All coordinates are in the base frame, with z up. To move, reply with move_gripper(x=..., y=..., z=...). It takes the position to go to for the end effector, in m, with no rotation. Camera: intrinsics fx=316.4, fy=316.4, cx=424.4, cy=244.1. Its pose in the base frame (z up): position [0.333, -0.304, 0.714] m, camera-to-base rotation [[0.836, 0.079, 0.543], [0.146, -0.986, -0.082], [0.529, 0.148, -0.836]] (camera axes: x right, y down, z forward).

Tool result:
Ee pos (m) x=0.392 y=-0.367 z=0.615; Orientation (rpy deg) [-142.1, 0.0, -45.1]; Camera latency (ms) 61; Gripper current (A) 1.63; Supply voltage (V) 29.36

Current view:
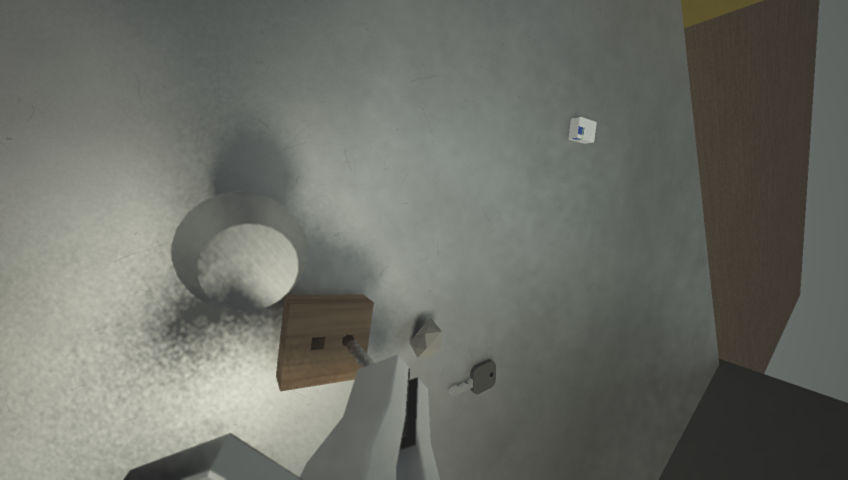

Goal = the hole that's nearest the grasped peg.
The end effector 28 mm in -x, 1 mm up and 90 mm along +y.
move_gripper(x=0.364, y=-0.277, z=0.616)

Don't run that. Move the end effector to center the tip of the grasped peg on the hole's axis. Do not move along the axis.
move_gripper(x=0.394, y=-0.369, z=0.615)
